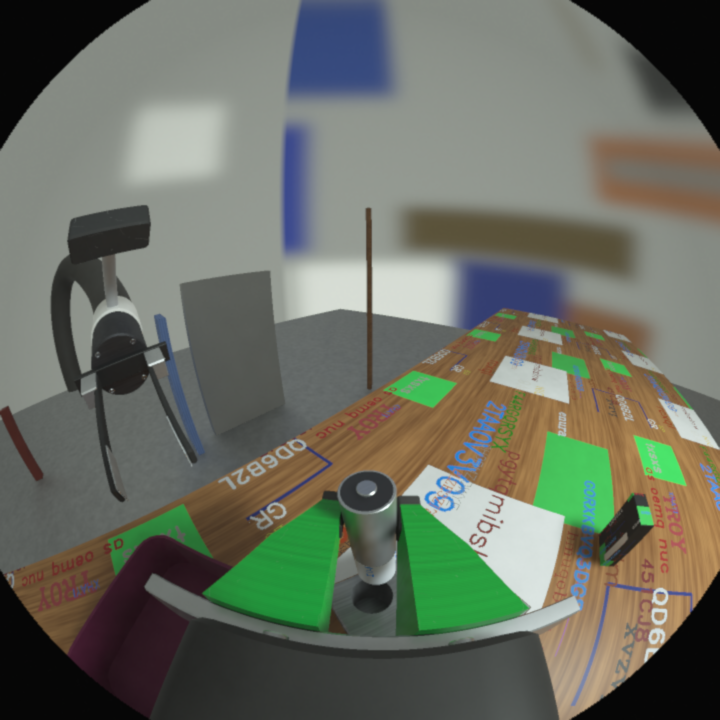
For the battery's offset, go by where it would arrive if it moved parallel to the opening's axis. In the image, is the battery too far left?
No

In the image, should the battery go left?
Yes

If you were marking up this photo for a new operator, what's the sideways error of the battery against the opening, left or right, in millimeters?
Right, 1.0 mm

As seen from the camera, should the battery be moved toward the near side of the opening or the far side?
near

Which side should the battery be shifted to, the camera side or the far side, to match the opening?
The camera side, 11.1 mm.

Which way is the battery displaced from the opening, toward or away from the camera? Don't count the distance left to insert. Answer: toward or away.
away

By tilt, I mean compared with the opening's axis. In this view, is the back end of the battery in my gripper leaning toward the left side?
Yes

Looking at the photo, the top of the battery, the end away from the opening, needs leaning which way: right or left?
right

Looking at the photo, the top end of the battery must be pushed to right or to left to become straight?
right
